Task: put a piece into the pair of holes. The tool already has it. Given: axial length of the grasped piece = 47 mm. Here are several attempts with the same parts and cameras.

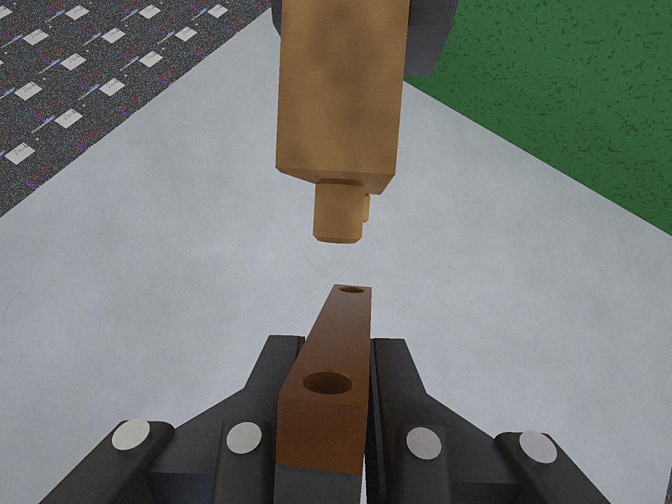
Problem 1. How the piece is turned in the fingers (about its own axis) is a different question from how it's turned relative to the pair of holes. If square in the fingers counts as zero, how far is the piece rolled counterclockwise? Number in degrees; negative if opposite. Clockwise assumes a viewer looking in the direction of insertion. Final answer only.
0

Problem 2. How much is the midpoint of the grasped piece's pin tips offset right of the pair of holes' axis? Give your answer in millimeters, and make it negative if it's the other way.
0.0

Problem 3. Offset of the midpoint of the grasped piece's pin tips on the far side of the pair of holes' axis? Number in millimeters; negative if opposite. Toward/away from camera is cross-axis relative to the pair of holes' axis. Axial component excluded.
0.0

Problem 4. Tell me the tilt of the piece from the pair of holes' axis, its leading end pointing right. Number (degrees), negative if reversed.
0

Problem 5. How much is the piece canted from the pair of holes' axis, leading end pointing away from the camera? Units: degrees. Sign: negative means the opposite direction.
0

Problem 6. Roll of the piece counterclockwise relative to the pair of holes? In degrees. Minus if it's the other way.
0

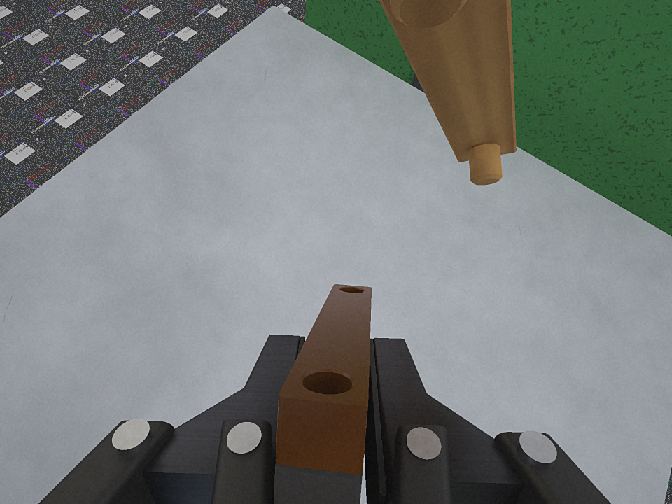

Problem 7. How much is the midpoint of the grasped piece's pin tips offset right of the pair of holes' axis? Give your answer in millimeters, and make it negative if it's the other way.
16.2

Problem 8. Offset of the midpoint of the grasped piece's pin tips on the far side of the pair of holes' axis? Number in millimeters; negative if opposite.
-13.6

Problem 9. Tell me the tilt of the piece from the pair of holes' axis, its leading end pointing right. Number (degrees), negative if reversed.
8

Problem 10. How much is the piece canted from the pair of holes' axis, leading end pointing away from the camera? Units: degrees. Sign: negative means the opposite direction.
-13

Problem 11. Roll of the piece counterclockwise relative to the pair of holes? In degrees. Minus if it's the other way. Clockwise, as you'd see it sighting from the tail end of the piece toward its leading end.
-20

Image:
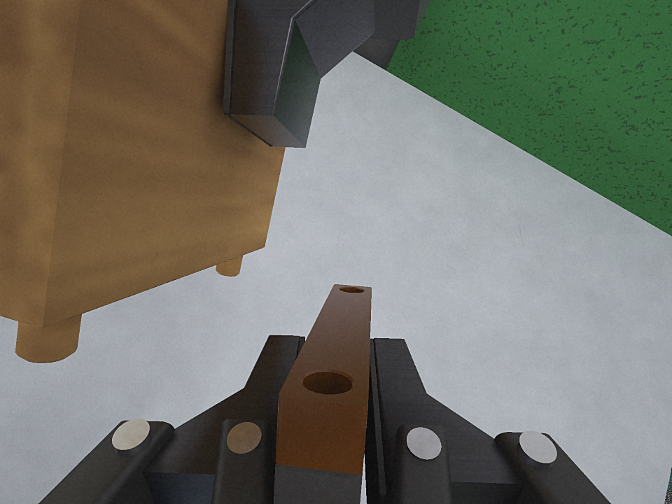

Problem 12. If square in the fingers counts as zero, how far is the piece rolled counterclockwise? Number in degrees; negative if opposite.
0

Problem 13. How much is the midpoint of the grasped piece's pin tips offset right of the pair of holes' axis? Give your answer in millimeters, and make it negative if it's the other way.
-30.1

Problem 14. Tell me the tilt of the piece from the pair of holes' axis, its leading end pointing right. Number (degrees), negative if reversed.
-9

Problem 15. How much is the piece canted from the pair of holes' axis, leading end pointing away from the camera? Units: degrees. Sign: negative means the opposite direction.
3

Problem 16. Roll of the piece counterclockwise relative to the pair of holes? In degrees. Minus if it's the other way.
-2

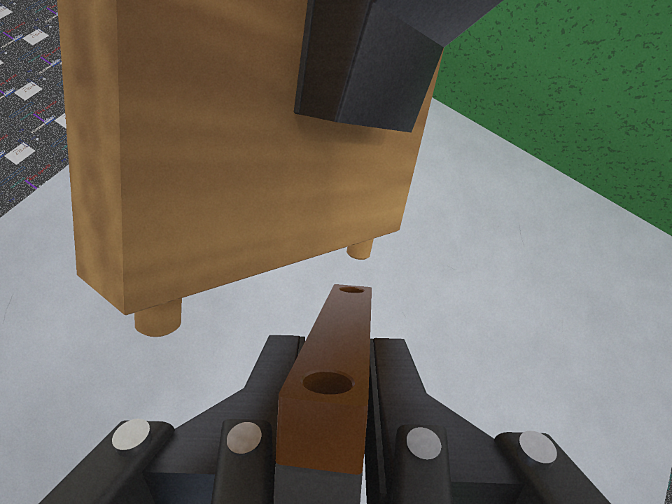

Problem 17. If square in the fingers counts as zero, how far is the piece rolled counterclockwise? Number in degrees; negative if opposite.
0

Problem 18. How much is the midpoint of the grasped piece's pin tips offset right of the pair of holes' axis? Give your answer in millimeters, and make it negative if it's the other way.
-10.8

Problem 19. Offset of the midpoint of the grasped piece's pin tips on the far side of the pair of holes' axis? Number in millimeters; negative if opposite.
1.7

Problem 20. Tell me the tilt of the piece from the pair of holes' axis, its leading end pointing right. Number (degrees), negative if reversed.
-6

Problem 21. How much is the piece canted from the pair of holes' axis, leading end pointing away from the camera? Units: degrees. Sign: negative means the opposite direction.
13

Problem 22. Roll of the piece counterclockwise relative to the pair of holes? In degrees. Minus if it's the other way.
-29
